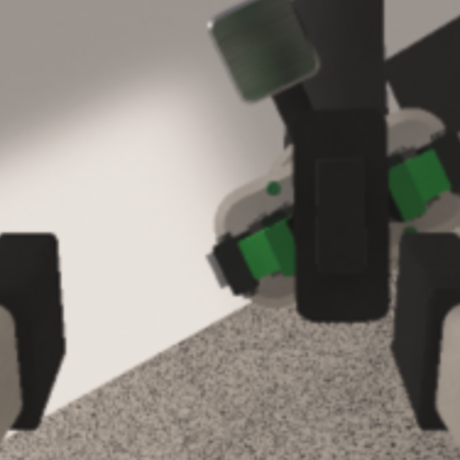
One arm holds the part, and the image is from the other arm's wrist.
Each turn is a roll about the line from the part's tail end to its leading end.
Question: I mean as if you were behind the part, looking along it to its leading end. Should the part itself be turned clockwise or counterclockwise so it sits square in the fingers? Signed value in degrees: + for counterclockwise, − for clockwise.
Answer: -24
